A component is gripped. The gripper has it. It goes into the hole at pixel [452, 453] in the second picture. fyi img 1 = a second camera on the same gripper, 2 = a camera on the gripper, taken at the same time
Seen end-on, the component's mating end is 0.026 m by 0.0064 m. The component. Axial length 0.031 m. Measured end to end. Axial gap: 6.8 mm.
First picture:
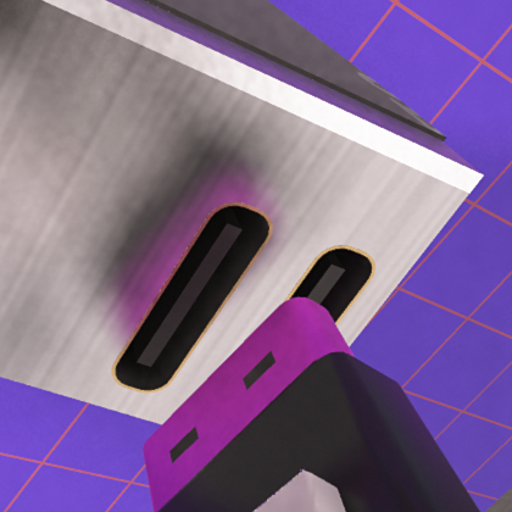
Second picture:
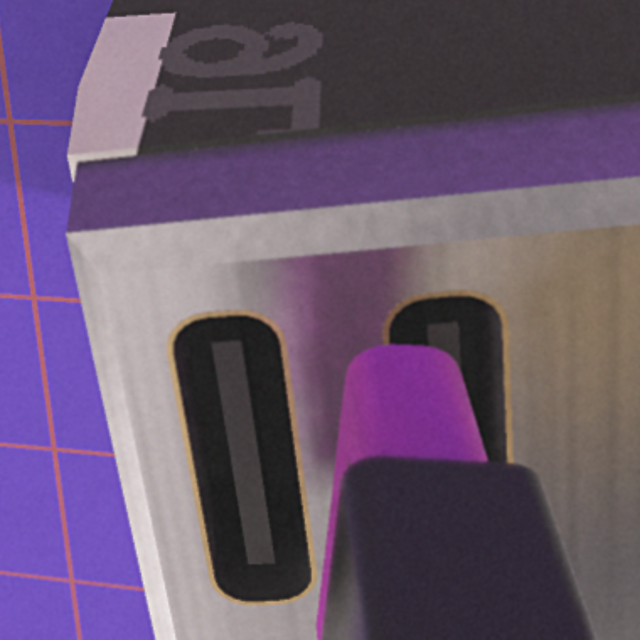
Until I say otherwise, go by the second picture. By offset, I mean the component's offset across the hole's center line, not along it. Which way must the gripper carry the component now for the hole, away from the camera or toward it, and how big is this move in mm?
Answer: Away from the camera, 3.7 mm.
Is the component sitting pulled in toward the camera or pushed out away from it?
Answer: Pulled in toward the camera, 3.7 mm.
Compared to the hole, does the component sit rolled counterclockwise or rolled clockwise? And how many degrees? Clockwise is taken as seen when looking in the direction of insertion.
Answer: Clockwise, 10 degrees
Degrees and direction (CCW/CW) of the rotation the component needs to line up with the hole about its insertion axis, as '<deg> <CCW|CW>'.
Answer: 10 CCW
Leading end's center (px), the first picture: [232, 385]
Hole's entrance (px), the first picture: [188, 303]
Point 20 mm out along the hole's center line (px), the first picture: [241, 467]
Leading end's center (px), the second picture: [382, 508]
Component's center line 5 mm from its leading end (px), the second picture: [396, 580]
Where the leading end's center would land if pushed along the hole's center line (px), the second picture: [366, 424]
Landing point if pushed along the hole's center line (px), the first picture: [216, 338]
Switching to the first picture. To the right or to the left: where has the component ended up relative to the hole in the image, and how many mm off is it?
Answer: To the right, 1.7 mm
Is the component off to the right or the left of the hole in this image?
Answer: The right
